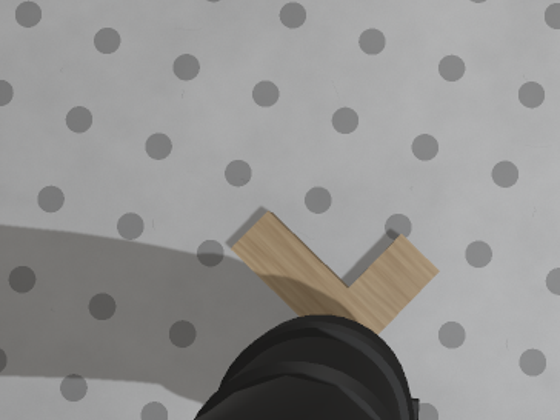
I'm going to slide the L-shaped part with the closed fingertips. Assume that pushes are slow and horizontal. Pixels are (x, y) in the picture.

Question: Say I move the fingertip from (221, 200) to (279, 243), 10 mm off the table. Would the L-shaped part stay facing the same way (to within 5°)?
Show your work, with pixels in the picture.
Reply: In the picture, it goes mostly right.
The center of mass is at (336, 284).
The push's line passes through the center of mass.
Pushing right, through the center of mass, slides it with almost no turn.
Answer: Yes
